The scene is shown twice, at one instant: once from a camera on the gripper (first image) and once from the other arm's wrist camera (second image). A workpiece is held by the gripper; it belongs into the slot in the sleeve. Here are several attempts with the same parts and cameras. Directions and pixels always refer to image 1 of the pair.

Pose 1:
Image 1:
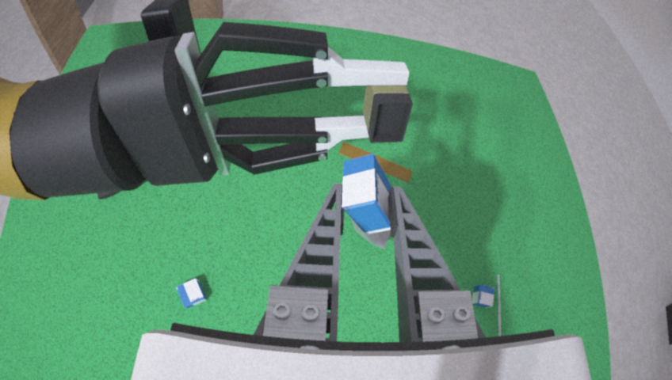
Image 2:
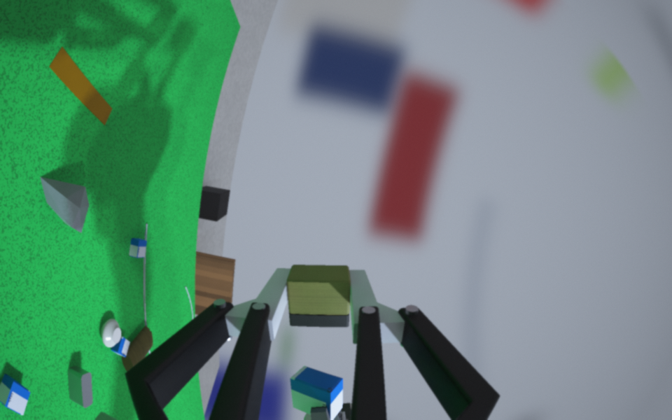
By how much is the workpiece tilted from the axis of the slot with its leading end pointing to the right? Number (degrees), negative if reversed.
8
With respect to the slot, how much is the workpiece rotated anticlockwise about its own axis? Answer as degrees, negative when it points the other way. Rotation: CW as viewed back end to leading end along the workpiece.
28

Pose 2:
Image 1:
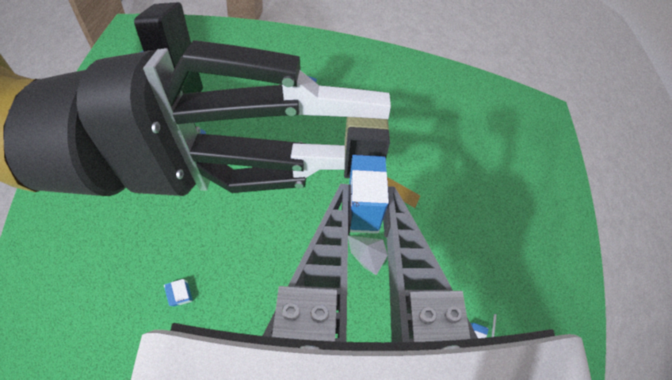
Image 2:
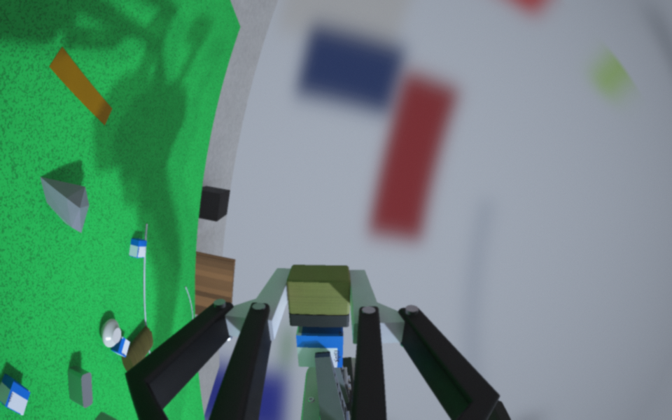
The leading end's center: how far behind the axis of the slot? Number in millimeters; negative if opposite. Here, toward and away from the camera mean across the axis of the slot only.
0
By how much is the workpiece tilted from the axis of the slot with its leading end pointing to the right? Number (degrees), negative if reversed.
0
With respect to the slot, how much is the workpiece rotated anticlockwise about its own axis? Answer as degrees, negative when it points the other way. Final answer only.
0

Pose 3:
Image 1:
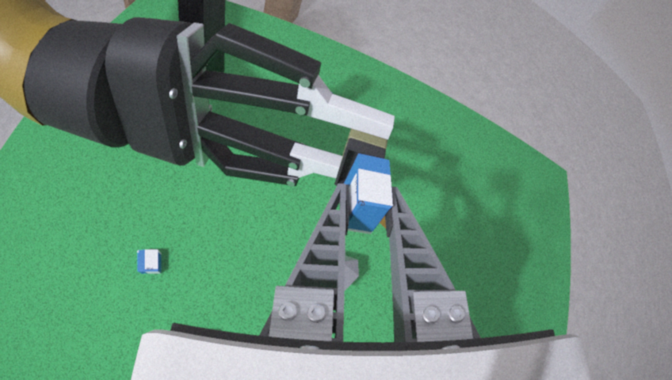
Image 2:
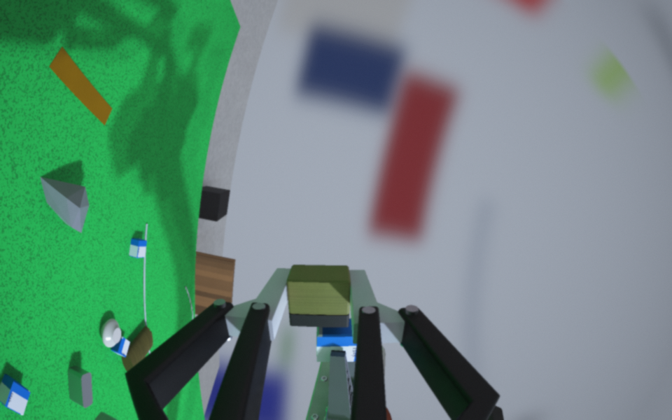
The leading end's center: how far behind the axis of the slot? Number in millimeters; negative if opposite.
-9
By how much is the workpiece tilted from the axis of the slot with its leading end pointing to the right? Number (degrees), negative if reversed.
-10
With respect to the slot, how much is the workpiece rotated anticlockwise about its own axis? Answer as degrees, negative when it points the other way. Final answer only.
-3
